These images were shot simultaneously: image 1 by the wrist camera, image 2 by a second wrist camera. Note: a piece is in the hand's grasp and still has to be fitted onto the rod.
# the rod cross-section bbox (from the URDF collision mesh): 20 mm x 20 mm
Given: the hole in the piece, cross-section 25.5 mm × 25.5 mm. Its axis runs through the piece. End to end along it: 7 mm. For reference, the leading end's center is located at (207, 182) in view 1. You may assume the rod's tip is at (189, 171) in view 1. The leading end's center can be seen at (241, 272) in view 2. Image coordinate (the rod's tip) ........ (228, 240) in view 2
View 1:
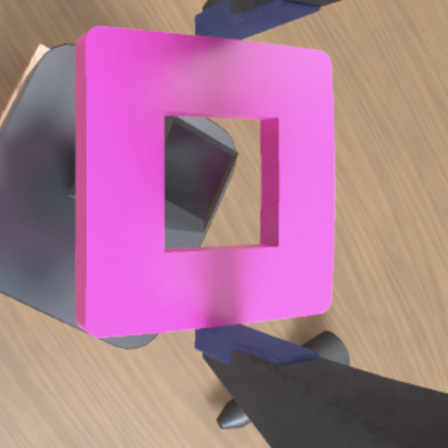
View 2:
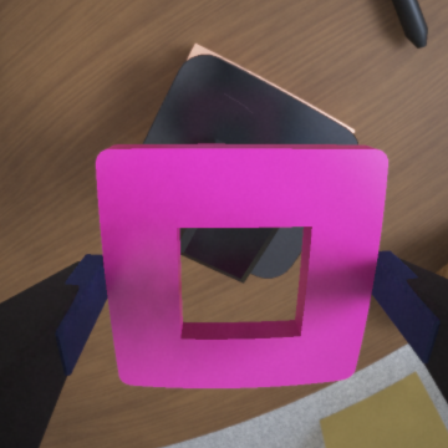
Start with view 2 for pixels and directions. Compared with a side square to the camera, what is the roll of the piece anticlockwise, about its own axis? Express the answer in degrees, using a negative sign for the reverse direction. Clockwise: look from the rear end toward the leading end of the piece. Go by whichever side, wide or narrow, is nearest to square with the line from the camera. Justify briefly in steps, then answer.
Across its leading end, its midline runs from (113, 270) to (362, 267)
Square to the camera, that would run from (117, 288) to (363, 248)
So it's rolled about 10° clockwise
So: -10

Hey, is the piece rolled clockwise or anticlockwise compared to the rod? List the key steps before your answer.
Across its leading end, its midline runs from (113, 270) to (362, 267)
Matched to the rod, that would run from (123, 216) to (342, 315)
So it's rolled about 27° anticlockwise
So: anticlockwise

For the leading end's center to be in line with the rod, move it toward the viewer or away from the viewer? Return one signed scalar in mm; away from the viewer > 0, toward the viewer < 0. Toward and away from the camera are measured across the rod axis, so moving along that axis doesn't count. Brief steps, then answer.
View 2: leading end at (241, 272), rod at (228, 240)
View 1: leading end at (207, 182), rod at (189, 171)
Let g be the gap along the axis, d the offset away from view 2's camera, and s the offset to the right in view 2
s ≈ 2.6 mm
In view 2 it looks 6.9 mm out along the axis: 0.44 g + 0.9 d - 0.03 s = 6.9
In view 1 it looks 3.3 mm out along the axis: 0.41 g - 0.91 d - 0.05 s = 3.3
Solving: g = 12.3 mm, d = 1.8 mm
So: -1.8

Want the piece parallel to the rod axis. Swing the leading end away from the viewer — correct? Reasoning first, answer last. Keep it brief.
Leading end at (241, 272)
10 mm back along its center line: (244, 296)
If it were straight, that would be at (242, 299)
The difference has a component of 2.8 px toward the viewer
At about 4.28 px/mm, that's 2.8 / 4.28 = 0.7 mm
Its rear end leans asin(0.7 / 10) = 4° that way, so its leading end points away from the viewer
So: no

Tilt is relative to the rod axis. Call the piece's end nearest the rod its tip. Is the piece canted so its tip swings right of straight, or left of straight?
Left

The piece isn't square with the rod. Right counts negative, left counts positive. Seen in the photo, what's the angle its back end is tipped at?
-2°
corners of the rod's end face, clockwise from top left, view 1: (173, 121), (232, 156), (204, 220), (143, 187)
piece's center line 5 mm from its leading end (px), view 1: (220, 182)
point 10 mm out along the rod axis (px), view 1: (209, 168)
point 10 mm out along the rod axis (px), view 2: (228, 260)
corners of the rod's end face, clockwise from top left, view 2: (213, 198), (273, 227), (241, 278), (183, 252)
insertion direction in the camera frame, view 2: [0.03, -0.24, 0.97]
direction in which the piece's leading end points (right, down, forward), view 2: [0.00, -0.18, 0.98]
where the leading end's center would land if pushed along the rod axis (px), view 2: (239, 246)
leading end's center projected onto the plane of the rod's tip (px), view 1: (182, 184)

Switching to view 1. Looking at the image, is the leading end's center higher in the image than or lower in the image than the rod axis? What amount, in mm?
lower, 2.6 mm
